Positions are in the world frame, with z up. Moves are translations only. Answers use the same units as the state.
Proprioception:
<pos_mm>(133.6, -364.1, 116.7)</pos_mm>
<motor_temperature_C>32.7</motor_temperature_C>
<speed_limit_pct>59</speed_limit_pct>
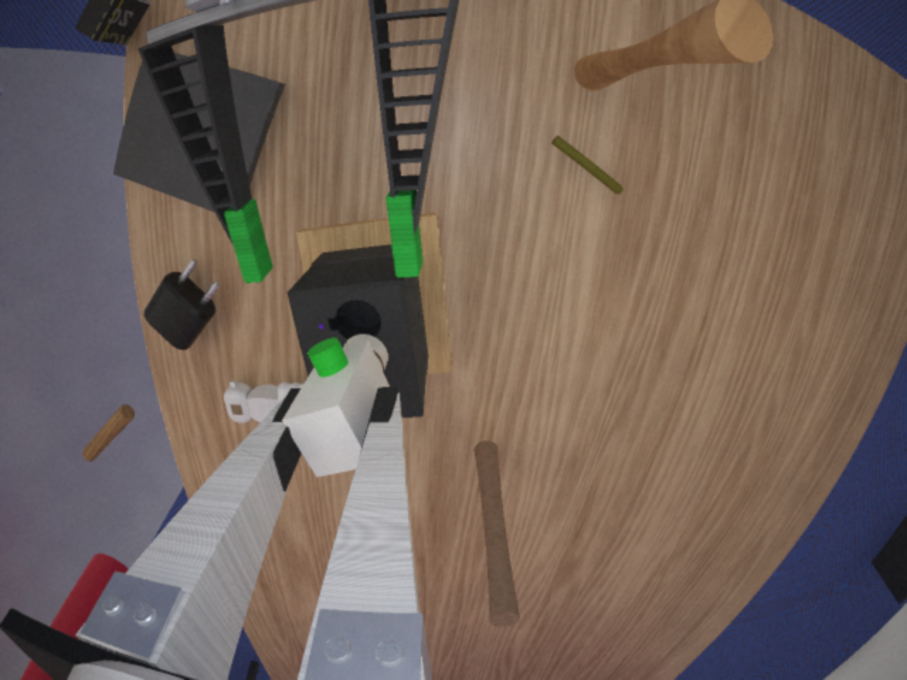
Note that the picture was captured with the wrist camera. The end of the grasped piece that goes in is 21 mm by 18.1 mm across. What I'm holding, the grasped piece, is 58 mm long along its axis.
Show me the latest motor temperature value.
32.7 C

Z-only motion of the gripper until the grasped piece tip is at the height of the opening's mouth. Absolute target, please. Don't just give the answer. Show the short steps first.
Now at (133.6, -364.1, 116.7)
Move by (0.0, 0.0, -10.3)
x: 133.6 + 0.0 = 133.6
y: -364.1 + 0.0 = -364.1
z: 116.7 - 10.3 = 106.4
=> (133.6, -364.1, 106.4)
